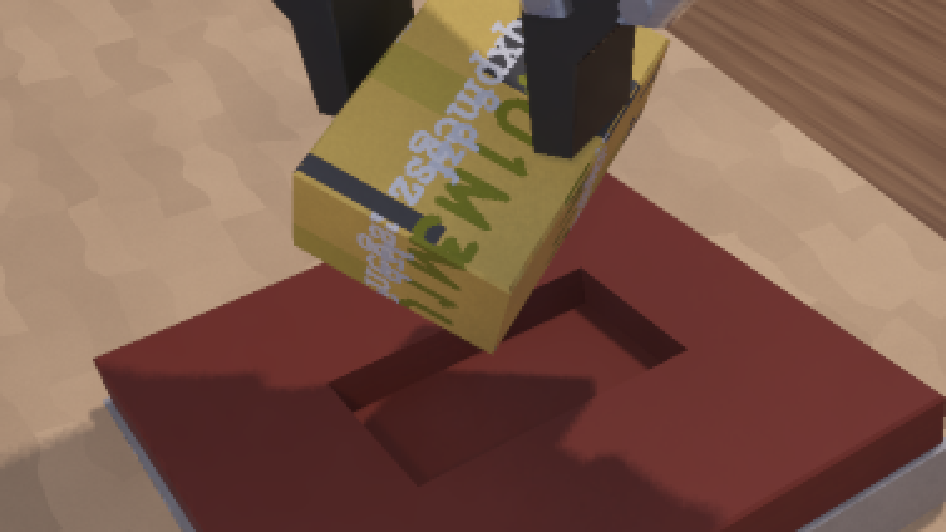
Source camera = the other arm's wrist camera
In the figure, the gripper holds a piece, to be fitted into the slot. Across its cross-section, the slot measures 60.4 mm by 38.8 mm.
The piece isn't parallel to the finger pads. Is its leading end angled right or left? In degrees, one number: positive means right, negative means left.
-25

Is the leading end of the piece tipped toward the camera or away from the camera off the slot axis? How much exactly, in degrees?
away, 29°

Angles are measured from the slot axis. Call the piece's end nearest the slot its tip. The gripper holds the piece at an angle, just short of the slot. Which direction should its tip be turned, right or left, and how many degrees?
Right, 13 degrees

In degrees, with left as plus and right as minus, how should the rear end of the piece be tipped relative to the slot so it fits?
+13°

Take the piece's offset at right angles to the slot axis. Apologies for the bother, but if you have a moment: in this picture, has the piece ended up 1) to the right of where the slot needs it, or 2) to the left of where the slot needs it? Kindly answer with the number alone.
1

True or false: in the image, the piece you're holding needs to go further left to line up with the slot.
True

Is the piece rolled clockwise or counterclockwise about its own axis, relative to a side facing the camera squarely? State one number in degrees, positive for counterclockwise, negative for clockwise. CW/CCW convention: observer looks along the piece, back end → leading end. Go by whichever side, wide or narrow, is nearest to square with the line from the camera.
-18

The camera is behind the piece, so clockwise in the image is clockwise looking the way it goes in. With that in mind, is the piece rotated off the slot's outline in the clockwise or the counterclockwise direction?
It's rotated off in the counterclockwise direction.

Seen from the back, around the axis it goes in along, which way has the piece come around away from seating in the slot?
Counterclockwise
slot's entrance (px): (507, 366)
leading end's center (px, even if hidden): (477, 177)
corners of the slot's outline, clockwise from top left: (326, 383), (580, 267), (688, 349), (417, 487)
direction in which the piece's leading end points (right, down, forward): [-0.24, 0.37, 0.90]
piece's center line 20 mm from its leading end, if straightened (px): (457, 70)
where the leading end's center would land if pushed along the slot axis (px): (513, 364)
